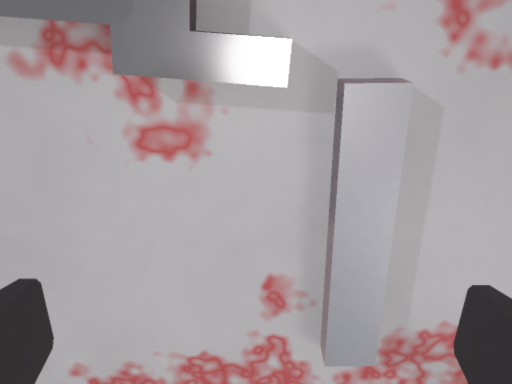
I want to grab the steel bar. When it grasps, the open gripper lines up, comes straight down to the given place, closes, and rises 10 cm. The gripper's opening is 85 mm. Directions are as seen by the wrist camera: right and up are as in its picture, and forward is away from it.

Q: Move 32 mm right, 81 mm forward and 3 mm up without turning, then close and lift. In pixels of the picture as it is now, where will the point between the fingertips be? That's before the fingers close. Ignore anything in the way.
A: (334, 245)

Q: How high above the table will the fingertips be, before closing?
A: 5 mm

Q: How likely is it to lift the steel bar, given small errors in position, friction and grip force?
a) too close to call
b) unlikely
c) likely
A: c
